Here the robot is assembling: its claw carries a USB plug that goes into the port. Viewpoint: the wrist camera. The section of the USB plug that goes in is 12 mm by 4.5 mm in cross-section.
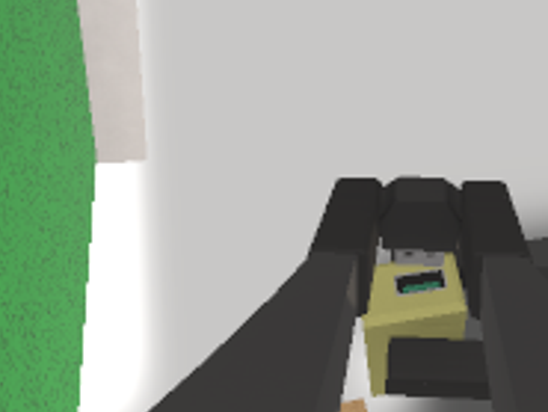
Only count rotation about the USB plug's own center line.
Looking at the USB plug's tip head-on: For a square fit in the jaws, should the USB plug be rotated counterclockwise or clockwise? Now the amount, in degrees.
0°
